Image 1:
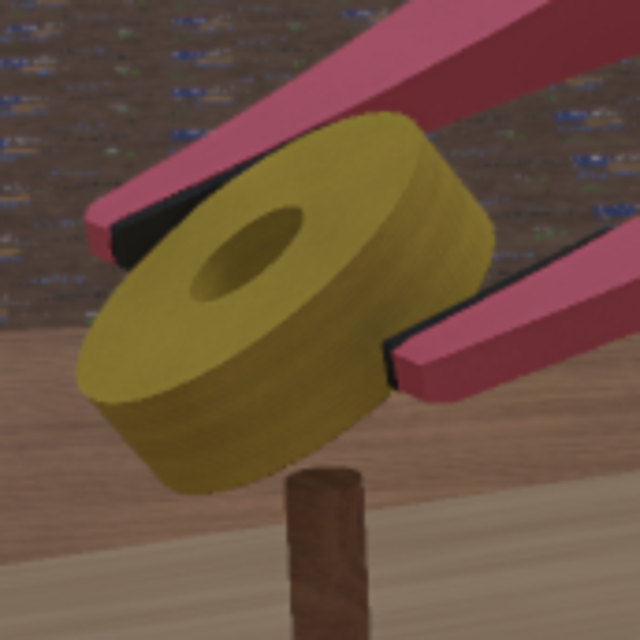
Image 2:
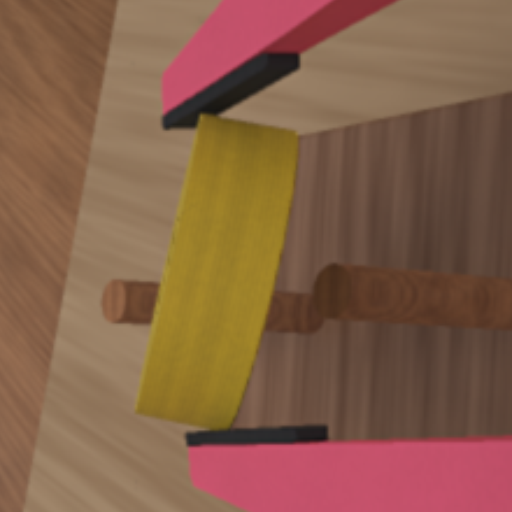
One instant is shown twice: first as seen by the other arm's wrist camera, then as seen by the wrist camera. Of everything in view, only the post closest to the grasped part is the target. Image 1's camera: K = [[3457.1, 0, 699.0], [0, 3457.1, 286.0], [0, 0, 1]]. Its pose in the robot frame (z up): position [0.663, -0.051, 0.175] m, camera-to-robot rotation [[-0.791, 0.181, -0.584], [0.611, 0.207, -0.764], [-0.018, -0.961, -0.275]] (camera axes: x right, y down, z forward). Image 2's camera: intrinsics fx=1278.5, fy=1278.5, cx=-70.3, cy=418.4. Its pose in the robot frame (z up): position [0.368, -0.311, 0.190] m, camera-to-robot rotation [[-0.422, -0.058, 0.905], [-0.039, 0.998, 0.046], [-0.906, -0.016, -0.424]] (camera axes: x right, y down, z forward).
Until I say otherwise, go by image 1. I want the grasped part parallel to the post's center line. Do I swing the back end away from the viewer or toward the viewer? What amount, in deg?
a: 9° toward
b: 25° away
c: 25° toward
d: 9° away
d
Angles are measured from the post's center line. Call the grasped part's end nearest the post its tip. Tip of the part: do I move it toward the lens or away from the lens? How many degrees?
Toward the lens, 9°
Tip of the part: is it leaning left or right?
Right.
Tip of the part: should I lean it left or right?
Left.
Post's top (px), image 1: x=323, y=479
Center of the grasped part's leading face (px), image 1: x=324, y=347
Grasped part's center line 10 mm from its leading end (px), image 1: x=260, y=270
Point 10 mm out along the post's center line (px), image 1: x=318, y=379
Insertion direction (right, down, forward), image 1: [0.02, 0.96, 0.27]
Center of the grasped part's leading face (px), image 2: x=259, y=284
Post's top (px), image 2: x=332, y=291
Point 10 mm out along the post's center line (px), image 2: x=273, y=286
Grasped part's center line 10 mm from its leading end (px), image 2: x=183, y=269
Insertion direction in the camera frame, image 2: [0.91, 0.02, 0.42]
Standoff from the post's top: 13.0 mm
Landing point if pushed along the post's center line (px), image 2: x=336, y=290
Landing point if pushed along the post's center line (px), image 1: x=330, y=476
